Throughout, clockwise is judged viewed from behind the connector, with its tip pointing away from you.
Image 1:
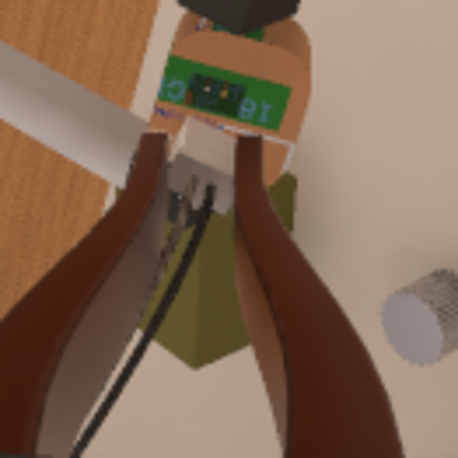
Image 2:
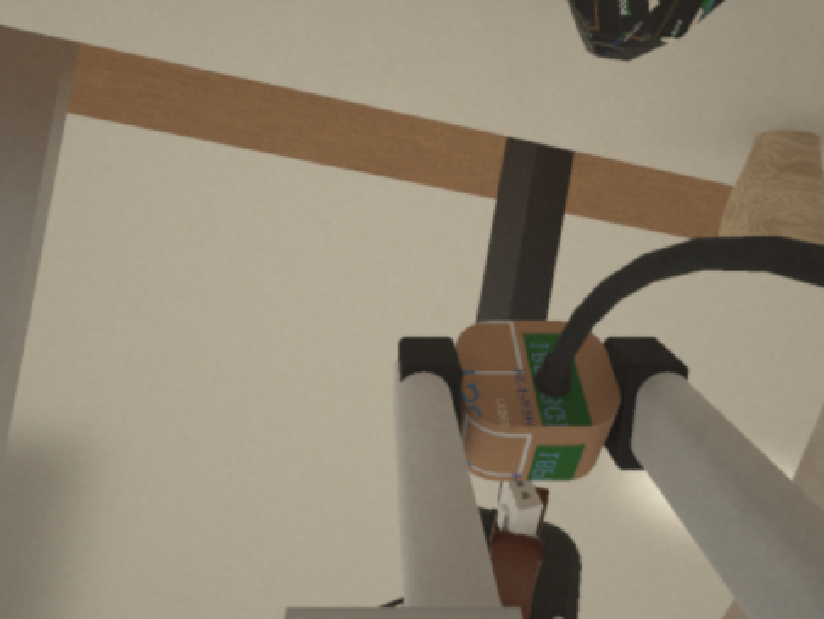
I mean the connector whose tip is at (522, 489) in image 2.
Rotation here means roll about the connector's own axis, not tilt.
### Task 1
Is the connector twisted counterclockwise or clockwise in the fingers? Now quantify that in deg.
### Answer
Clockwise, 28 deg

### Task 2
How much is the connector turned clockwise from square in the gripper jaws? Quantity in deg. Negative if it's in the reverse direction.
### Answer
28

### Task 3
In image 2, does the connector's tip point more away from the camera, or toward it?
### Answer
Toward
